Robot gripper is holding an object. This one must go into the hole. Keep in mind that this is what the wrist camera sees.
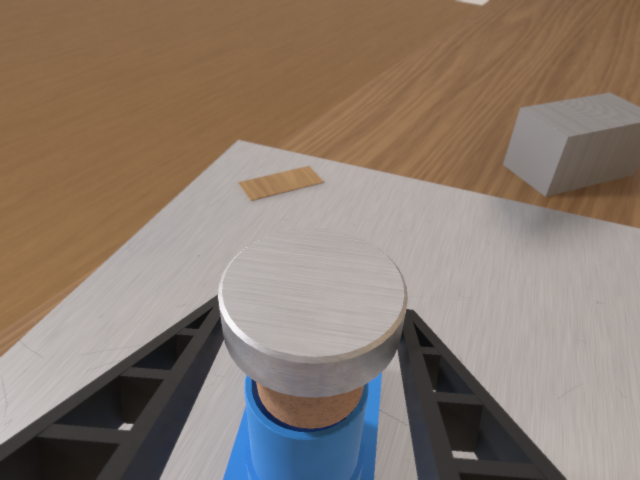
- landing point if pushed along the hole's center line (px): (310, 387)
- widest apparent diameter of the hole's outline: 111 px
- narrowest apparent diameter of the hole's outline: 94 px
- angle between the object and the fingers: 68.2°
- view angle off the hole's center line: 35.1°
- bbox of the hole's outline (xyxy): [251, 337, 362, 432]
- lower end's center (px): (310, 379)

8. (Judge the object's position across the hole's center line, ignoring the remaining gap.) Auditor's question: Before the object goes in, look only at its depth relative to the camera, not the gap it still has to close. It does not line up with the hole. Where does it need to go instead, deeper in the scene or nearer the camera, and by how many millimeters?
Deeper in the scene, 2 mm

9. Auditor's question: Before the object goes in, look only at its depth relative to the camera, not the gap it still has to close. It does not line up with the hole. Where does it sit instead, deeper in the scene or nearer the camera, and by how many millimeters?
Nearer the camera, 2 mm
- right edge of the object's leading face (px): (363, 380)
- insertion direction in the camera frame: [-0.04, 0.78, 0.63]
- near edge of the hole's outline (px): (305, 432)
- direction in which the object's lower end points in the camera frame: [-0.04, 0.78, 0.63]
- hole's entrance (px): (306, 380)
